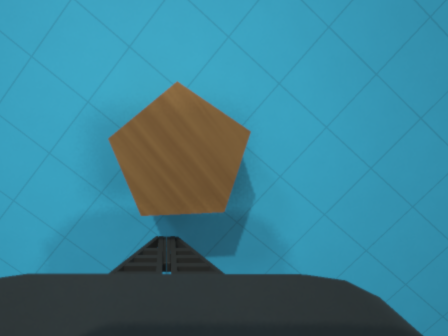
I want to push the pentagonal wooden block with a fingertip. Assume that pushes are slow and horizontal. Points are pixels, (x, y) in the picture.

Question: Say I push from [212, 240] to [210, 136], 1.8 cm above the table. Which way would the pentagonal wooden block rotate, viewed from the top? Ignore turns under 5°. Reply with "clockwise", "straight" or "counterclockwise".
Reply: counterclockwise
